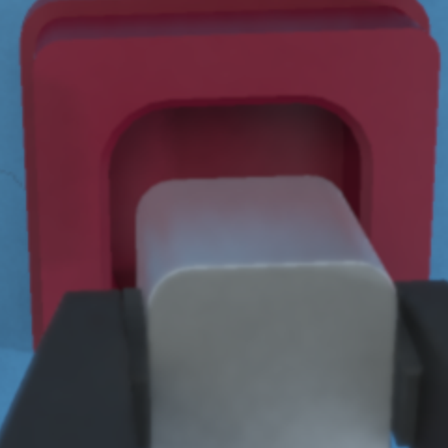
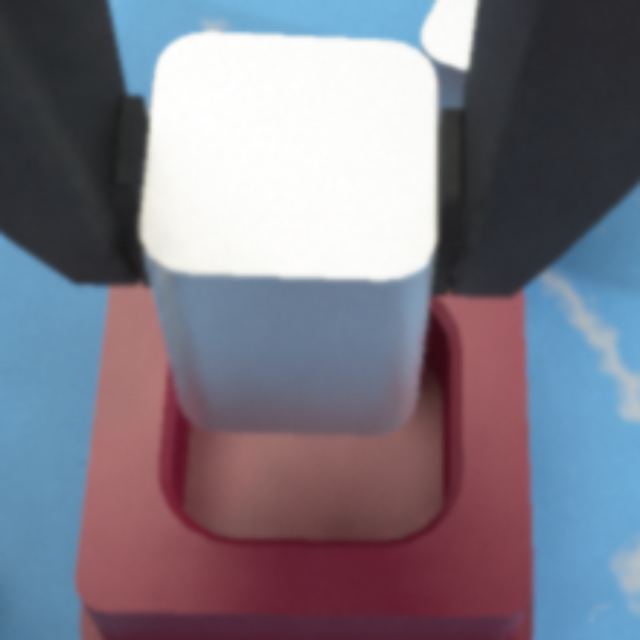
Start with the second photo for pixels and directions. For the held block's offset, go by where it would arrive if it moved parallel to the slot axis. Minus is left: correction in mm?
1 mm
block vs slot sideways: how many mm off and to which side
1 mm, left
